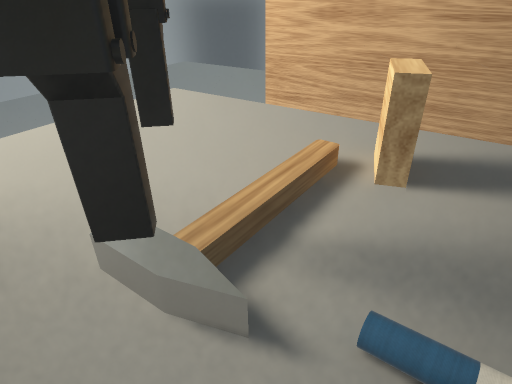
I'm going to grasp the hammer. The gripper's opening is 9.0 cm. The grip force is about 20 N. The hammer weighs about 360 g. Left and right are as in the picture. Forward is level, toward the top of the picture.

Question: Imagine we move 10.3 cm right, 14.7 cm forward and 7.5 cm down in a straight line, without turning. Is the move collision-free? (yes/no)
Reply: no
